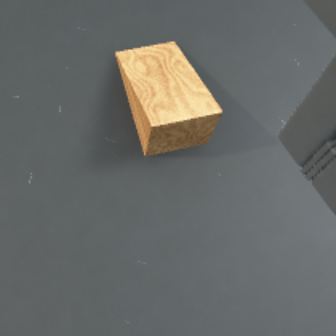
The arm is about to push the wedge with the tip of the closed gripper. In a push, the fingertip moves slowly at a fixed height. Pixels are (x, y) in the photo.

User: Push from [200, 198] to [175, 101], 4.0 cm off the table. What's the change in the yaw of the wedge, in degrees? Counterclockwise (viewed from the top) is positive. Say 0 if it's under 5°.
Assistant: 0
